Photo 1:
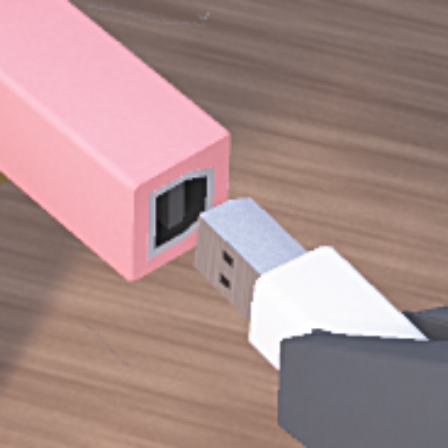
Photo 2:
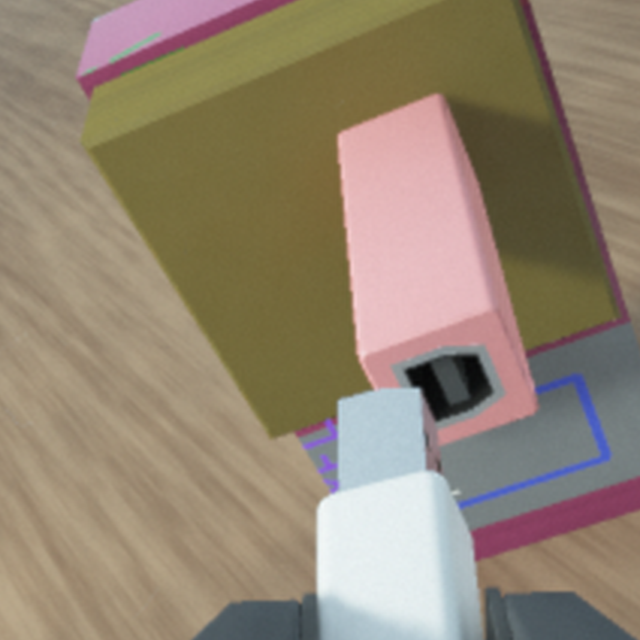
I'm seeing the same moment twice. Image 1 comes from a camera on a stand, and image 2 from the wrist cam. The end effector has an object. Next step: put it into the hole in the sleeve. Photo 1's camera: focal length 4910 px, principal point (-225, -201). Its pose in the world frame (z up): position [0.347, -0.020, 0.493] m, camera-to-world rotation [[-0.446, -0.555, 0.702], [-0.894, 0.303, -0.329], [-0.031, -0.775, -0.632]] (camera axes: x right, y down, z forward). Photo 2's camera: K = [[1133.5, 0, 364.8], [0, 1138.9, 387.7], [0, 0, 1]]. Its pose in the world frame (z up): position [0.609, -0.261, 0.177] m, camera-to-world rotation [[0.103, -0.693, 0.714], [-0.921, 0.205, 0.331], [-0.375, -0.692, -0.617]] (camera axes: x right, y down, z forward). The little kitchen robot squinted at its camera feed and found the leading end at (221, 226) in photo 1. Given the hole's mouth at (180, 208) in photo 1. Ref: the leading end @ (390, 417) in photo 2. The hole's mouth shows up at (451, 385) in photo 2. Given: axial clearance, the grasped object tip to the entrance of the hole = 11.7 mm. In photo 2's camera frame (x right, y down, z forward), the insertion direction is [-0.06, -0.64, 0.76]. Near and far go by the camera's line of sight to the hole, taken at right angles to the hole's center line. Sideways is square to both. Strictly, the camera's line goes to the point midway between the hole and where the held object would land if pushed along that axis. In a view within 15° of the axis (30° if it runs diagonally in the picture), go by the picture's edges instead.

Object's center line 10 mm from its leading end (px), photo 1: (276, 280)
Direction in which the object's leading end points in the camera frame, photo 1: [-0.55, -0.54, 0.64]
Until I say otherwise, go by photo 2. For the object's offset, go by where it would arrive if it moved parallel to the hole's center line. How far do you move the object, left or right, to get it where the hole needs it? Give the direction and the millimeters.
6.3 mm right
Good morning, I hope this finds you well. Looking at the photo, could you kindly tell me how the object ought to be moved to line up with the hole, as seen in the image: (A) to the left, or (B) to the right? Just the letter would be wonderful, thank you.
B
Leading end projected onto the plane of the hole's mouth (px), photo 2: (381, 339)
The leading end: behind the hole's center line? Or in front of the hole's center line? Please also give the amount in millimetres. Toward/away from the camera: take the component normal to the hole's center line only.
7.4 mm in front
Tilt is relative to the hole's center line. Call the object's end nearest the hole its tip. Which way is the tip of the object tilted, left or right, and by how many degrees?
Right, 3 degrees
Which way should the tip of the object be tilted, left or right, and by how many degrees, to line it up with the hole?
Left, 3 degrees
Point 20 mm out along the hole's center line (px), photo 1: (297, 306)
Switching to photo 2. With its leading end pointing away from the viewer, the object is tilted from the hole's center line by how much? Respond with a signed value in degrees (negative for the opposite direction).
-3
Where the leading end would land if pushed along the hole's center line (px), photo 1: (152, 169)
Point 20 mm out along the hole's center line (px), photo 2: (478, 528)
